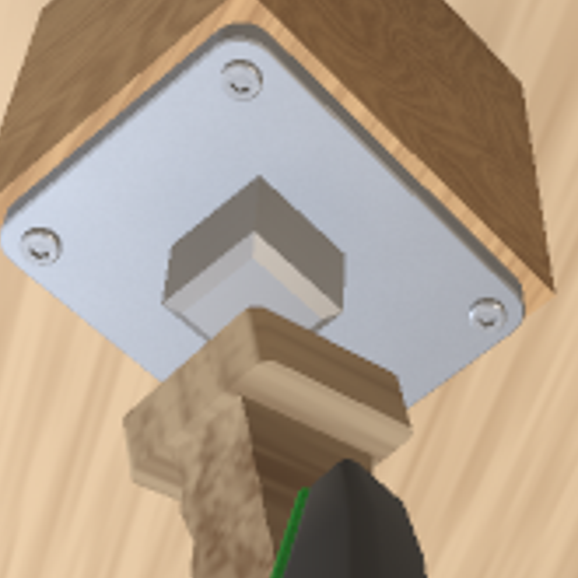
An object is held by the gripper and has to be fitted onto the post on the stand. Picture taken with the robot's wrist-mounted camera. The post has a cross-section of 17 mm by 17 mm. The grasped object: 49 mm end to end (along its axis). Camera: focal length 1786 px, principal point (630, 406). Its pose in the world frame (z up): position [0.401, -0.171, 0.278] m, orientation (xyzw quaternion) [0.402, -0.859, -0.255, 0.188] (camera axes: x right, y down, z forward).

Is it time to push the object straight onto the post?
Not yet. Tilt the object's rear end 12 deg to the left and 12 deg nearer to the camera, pivoting on its leading end. Roll it 5 deg clockwise, as seen from its rear end. Shift the object 2.1 mm to the left and 1.9 mm further from the camera. Then guide it straight on.
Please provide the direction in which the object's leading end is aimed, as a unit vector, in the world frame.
[0.29, -0.01, -0.96]
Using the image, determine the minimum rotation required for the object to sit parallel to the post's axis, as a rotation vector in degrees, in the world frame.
[1, 17, 0]
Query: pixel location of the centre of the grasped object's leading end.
(262, 398)
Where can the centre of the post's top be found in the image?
(252, 316)
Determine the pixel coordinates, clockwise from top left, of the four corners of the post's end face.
(181, 313), (252, 257), (322, 319), (252, 372)
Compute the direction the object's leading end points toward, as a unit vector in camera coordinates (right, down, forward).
[-0.28, -0.75, 0.60]
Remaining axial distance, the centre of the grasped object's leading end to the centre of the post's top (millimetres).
21.1 mm
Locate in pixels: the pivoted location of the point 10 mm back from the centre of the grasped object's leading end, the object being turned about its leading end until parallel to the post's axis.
(258, 447)
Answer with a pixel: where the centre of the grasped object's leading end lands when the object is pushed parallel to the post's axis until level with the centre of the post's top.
(269, 306)
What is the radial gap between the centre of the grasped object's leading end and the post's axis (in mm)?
2.9
